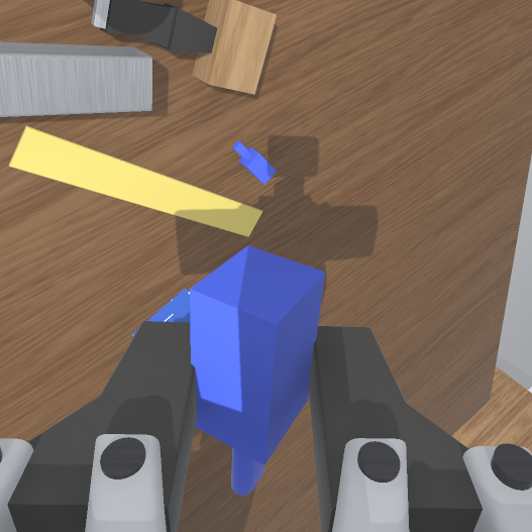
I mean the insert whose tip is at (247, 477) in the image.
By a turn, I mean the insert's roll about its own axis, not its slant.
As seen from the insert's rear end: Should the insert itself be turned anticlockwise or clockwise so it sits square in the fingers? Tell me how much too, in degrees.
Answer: 30 degrees anticlockwise

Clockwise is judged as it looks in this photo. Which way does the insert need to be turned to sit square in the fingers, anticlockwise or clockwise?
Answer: Anticlockwise

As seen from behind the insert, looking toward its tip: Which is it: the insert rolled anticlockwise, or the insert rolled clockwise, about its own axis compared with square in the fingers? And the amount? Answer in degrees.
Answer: 30 degrees clockwise

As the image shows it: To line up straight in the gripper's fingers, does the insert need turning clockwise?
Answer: No
